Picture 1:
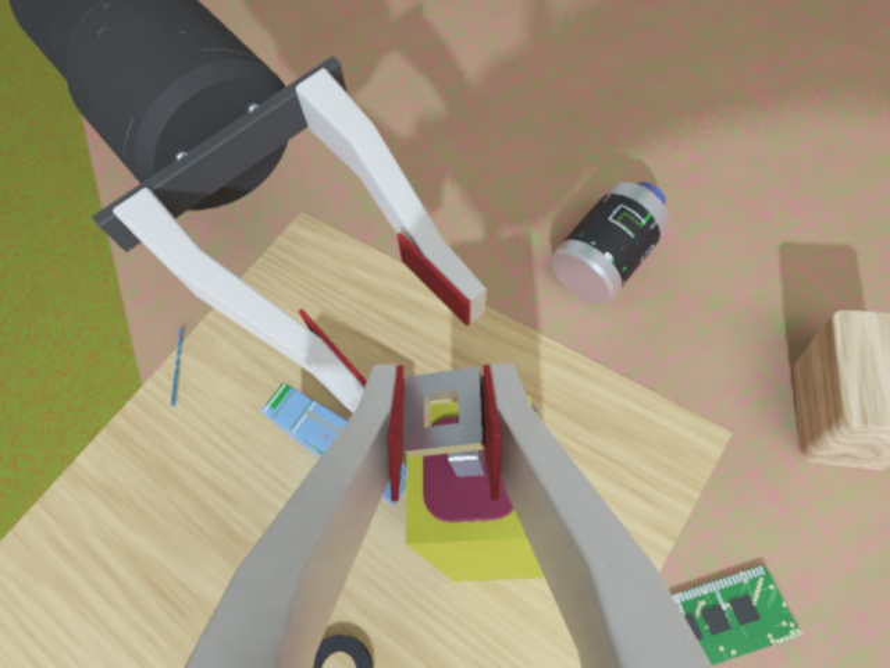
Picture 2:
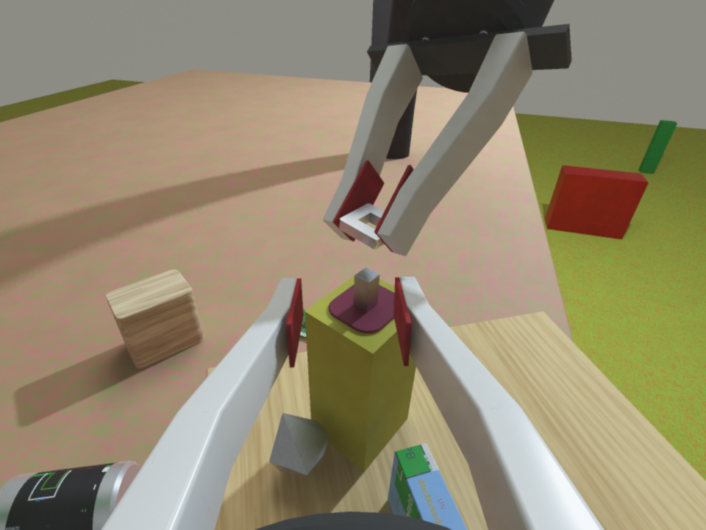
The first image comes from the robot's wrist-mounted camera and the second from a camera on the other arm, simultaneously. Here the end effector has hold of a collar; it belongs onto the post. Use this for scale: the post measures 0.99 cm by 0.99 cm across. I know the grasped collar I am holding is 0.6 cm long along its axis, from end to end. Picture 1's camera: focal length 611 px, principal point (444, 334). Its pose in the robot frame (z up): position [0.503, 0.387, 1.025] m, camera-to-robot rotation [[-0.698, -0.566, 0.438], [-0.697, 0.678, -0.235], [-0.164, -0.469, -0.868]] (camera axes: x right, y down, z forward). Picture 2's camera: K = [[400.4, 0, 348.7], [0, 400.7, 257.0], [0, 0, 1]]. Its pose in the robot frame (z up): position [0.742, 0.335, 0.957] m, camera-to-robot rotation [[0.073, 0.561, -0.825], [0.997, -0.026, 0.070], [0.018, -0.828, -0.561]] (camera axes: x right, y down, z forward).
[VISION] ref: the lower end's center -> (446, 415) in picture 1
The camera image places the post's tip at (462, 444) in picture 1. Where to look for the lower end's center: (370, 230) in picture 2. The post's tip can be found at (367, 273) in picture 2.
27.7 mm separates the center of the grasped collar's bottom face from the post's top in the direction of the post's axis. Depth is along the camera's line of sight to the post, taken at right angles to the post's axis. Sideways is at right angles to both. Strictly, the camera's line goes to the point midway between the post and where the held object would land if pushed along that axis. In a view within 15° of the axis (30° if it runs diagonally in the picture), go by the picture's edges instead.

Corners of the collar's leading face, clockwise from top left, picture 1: (410, 384), (483, 374), (487, 449), (409, 457)
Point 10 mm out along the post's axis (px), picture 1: (458, 434)
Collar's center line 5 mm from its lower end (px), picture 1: (441, 409)
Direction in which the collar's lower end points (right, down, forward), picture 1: [0.28, 0.45, 0.84]
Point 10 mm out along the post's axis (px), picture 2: (367, 258)
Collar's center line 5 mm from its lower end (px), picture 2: (372, 222)
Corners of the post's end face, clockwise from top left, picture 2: (356, 274), (365, 267), (378, 273), (368, 280)
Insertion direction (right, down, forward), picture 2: [-0.02, 0.83, 0.56]
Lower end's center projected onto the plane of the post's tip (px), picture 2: (368, 274)
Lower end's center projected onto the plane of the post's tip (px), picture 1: (460, 444)
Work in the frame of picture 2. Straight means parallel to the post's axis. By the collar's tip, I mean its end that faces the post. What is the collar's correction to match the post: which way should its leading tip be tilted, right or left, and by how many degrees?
Right, 5.6 degrees
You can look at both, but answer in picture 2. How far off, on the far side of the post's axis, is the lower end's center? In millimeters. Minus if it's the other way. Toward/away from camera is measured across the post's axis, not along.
-1
